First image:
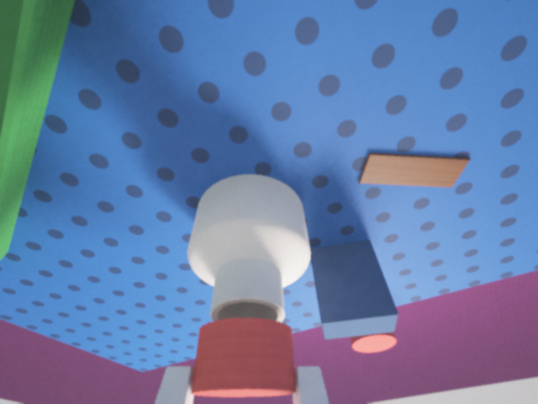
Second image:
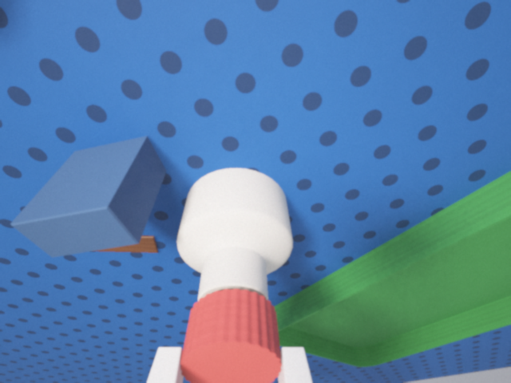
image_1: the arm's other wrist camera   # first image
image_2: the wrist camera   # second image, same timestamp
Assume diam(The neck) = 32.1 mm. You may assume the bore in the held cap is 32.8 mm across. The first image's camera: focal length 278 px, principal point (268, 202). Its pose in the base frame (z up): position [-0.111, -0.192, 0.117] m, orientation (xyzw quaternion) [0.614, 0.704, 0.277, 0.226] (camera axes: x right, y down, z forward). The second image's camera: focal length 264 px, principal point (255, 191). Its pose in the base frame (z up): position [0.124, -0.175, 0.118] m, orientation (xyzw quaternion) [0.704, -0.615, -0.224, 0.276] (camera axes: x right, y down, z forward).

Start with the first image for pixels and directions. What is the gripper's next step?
Tilt the held cap's tail end 10° to the near side, pivoting on its leading end. Shift the held cap 0.1 cm to the far side. Then guide it straight on.
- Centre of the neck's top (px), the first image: (247, 317)
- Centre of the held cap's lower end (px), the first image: (246, 330)
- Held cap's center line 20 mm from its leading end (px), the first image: (244, 389)
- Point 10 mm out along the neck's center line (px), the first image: (246, 341)
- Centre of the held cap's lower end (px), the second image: (233, 317)
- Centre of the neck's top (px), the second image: (233, 302)
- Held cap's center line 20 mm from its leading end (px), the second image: (231, 365)
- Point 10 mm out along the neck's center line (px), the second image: (232, 325)
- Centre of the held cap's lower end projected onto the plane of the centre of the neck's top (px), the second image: (234, 303)
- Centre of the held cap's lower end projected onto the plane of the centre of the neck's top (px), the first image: (246, 316)
